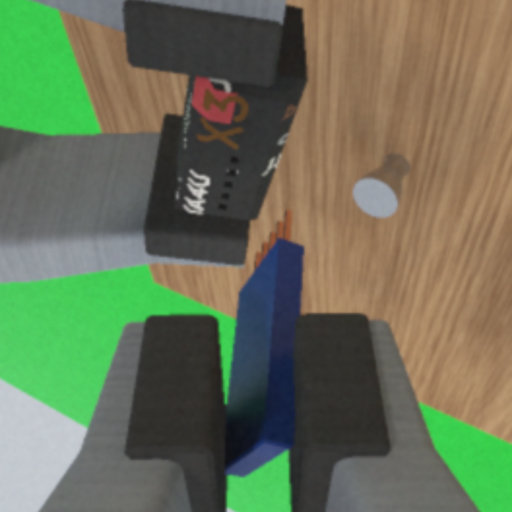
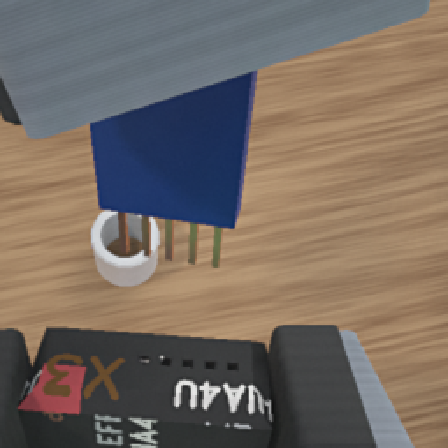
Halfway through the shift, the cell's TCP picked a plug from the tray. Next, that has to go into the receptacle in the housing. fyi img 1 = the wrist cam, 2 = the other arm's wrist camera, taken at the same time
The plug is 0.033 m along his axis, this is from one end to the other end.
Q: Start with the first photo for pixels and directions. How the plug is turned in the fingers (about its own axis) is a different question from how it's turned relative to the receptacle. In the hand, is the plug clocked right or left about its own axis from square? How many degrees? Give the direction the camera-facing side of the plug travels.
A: 23 degrees right

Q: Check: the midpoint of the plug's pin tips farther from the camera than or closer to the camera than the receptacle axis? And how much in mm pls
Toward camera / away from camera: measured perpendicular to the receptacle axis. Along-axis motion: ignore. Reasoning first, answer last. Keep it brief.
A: The first photo: leading end at (272, 233), receptacle at (228, 185)
The second photo: leading end at (169, 258), receptacle at (188, 362)
Let g be the gap along the axis, d the offset away from the first photo's camera, and s the offset to the right in the first photo
s ≈ 6.3 mm
In the first photo it looks 6.3 mm out along the axis: 0.75 g + 0.66 d - 0.03 s = 6.3
In the second photo it looks -2.8 mm across the axis (right is positive): 0.98 d - 0.22 s = -2.8
Solving: g = 9.9 mm, d = -1.4 mm
So: 1.4 mm closer

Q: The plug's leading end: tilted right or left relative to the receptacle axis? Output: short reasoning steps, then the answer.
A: Leading end at (272, 233)
30 mm back along its center line: (255, 435)
If it were straight, that would be at (278, 439)
The difference has a component of 23.5 px left
At about 8.52 px/mm, that's 23.5 / 8.52 = 2.8 mm
Its tail end leans asin(2.8 / 30) = 5° that way, so its leading end points right
So: right

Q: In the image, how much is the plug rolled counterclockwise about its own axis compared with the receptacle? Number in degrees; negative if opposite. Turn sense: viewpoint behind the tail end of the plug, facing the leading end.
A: -10

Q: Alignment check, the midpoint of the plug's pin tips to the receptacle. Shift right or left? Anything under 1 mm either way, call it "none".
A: left

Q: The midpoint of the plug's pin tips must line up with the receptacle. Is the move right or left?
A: left

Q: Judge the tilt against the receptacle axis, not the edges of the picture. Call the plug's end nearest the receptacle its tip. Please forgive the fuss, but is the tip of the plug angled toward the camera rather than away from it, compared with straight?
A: No
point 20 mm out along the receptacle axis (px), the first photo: (227, 301)
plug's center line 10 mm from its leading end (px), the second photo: (169, 174)
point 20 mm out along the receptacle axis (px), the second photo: (199, 201)
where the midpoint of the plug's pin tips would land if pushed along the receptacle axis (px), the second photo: (167, 327)
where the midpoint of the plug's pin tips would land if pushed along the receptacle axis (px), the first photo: (271, 178)
